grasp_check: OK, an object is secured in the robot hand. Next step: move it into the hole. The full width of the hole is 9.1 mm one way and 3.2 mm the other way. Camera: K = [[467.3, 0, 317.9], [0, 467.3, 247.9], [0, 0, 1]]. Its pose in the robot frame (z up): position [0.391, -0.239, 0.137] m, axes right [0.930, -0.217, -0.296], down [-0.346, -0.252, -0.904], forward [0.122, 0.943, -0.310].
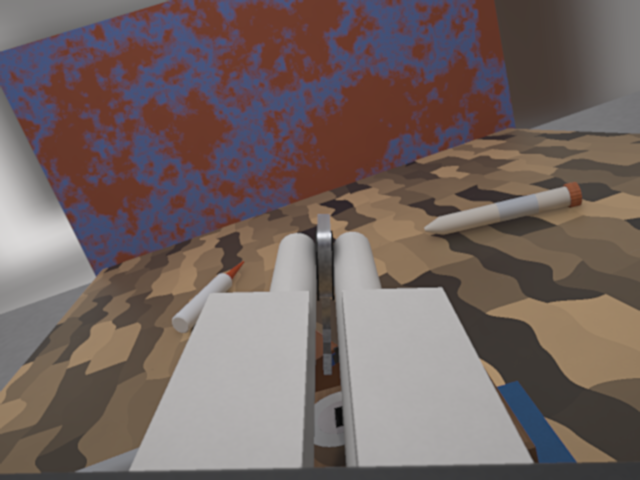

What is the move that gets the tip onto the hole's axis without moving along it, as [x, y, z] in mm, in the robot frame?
[-1.7, -13.9, 0.0]
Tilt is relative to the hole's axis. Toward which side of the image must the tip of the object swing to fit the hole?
Right
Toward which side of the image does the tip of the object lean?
Left
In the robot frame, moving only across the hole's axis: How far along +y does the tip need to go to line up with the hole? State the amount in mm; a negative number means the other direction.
-13.9
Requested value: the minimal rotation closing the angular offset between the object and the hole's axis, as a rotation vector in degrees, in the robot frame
[-7, -14, 0]
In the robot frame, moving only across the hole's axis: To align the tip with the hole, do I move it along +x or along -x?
-x
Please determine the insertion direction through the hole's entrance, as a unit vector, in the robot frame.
[0.00, 0.00, -1.00]
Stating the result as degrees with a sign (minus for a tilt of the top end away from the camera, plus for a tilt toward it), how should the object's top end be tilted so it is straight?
-7°
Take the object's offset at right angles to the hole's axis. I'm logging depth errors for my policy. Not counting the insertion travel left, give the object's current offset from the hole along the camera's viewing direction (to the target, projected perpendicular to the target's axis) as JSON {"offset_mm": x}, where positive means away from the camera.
{"offset_mm": 14.0}
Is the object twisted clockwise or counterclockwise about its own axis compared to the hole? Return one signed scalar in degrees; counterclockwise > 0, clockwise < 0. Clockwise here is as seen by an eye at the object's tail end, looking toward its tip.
-2
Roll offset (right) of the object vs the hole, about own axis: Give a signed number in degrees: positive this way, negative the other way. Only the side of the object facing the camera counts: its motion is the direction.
-2
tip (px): (327, 372)
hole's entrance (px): (340, 416)
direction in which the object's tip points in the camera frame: [0.03, 0.92, 0.39]
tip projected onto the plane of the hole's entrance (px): (333, 389)
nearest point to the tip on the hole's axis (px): (333, 397)
